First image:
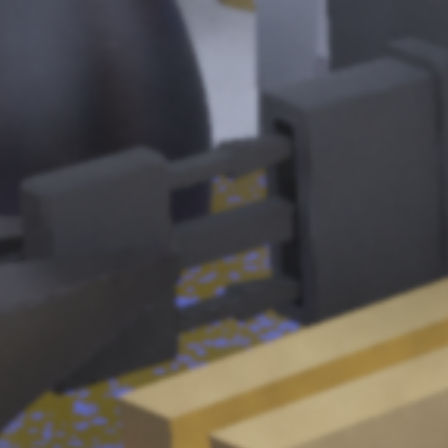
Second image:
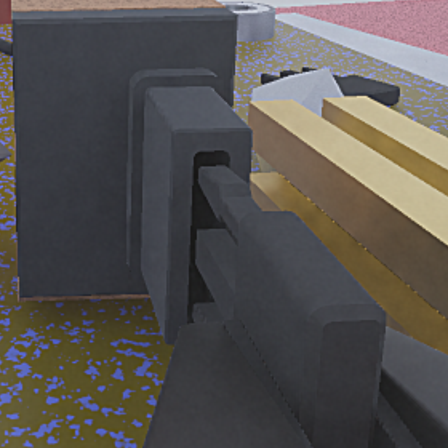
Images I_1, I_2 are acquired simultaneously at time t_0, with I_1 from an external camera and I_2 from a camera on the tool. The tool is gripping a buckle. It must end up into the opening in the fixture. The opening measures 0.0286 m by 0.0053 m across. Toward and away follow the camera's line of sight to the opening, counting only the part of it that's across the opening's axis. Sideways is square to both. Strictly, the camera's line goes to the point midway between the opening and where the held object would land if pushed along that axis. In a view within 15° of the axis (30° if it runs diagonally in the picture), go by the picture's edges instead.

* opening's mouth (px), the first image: x=288, y=213
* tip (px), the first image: x=286, y=215
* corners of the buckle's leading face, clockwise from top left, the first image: x=273, y=132, x=291, y=139, x=299, y=298, x=282, y=291
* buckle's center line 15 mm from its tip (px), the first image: x=203, y=240
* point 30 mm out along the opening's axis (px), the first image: x=116, y=262
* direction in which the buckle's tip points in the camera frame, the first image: [0.79, -0.24, 0.56]
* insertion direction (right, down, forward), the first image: [0.81, -0.24, 0.54]
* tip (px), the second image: x=209, y=244
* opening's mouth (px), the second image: x=207, y=241
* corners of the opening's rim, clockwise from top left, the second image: x=193, y=151, x=230, y=150, x=221, y=326, x=186, y=327
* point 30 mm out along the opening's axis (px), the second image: x=275, y=366
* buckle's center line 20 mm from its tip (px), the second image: x=254, y=319
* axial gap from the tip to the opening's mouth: 0.4 mm
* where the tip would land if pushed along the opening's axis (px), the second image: x=208, y=243
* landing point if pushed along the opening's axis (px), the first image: x=288, y=215

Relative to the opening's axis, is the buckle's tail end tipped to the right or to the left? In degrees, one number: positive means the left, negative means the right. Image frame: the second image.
-1

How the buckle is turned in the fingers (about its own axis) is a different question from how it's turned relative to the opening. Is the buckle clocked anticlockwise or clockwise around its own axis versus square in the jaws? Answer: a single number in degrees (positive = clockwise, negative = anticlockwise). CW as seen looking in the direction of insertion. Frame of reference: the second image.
0

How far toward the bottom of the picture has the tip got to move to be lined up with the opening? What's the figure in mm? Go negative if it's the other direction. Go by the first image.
-0.3

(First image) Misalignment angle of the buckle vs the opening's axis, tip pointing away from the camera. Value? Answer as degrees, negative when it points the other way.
+1

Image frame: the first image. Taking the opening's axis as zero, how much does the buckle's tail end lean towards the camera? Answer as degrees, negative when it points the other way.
+1
